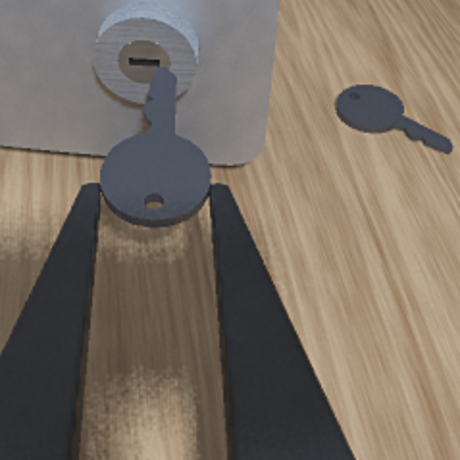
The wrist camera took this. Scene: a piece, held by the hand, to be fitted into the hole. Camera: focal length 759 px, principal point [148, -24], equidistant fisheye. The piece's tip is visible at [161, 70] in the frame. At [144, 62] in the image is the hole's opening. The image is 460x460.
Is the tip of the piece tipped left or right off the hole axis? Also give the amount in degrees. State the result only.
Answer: 6° left
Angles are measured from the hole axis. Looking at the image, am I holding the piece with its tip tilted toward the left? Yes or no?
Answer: Yes
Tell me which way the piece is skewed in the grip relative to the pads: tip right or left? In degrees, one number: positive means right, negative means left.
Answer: +2
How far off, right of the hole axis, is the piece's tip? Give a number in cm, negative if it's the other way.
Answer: +0.45
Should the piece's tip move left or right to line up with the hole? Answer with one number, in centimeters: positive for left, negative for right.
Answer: +0.45
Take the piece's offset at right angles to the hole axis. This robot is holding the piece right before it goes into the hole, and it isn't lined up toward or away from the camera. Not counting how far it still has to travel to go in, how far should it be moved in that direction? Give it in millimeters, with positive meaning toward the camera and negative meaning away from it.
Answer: -4.9 mm
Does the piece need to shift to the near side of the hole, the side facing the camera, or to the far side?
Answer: far
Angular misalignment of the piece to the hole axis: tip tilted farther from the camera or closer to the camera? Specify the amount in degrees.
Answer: 9° closer
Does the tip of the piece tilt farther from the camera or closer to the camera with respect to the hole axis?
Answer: Closer
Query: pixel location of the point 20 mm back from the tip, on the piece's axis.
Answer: [157, 133]
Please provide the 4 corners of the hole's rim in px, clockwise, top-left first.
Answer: [128, 57], [159, 59], [159, 66], [129, 64]
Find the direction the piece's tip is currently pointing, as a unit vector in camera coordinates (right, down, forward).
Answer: [0.05, -0.61, 0.79]
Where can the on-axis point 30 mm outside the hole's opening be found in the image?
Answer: [126, 138]
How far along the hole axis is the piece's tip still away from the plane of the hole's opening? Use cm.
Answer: 0.87 cm
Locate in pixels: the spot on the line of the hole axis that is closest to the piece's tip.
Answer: [139, 82]
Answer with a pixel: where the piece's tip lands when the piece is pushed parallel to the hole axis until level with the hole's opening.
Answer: [165, 50]
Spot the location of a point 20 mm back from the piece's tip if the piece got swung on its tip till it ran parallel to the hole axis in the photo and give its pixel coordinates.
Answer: [151, 122]
